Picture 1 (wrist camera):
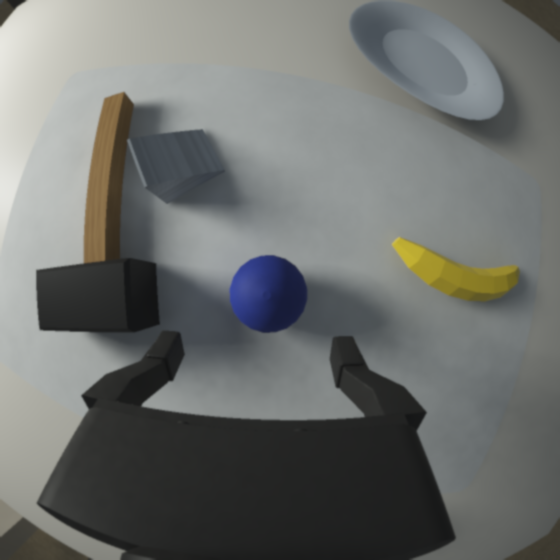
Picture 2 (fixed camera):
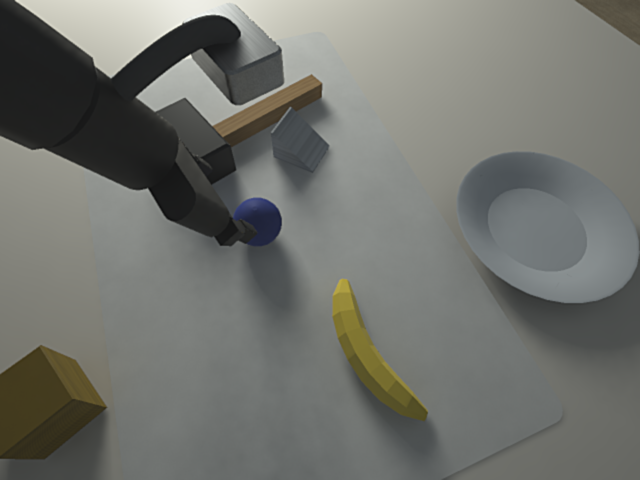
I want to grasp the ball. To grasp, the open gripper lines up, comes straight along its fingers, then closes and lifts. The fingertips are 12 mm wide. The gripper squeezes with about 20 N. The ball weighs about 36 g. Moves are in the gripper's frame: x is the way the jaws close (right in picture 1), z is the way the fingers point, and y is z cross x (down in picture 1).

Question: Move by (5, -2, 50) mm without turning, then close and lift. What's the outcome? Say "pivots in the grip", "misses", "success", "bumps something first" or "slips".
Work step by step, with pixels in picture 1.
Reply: Open fingertips: (214, 293) and (326, 295)
Their height above the table: 28 mm
Way in: clear.
The fingers overlap it by 21 mm from their tips.
Width at the pads: 47 mm
Once gripped, the pads press on it about 10° from head-on.
Weight: about 36 g
Center of mass: (268, 294)
The pads can hold that.
Answer: success

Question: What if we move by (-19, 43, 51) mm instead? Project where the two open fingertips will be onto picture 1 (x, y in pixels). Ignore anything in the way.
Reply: (189, 347) and (285, 352)

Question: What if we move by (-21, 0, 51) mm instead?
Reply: (176, 294) and (284, 297)

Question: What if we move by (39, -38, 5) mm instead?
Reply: (264, 266) and (420, 270)

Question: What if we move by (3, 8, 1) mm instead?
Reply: (191, 355) and (333, 359)
